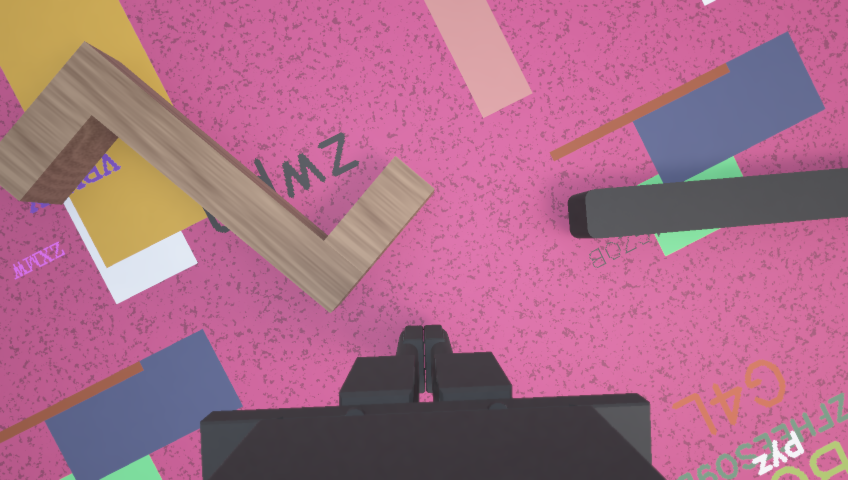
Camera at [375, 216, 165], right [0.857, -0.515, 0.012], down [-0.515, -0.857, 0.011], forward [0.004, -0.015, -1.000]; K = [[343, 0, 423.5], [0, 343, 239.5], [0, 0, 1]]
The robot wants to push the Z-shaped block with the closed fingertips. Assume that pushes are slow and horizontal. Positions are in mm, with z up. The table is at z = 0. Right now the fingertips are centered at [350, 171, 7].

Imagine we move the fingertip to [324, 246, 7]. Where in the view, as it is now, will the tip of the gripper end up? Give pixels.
[289, 239]

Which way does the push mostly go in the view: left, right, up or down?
left

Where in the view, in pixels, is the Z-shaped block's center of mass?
[220, 181]

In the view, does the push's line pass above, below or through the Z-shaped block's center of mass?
Through it

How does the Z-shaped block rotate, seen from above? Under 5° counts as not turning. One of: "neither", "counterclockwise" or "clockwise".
neither
